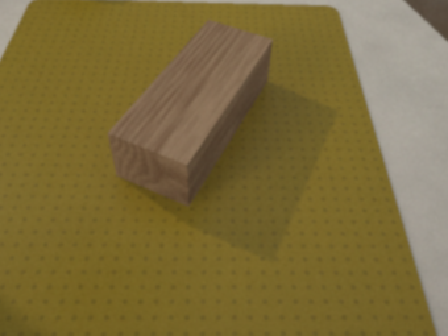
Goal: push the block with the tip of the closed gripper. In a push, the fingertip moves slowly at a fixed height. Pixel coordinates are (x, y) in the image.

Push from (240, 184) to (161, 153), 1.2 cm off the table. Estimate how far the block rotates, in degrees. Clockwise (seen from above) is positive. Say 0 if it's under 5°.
26
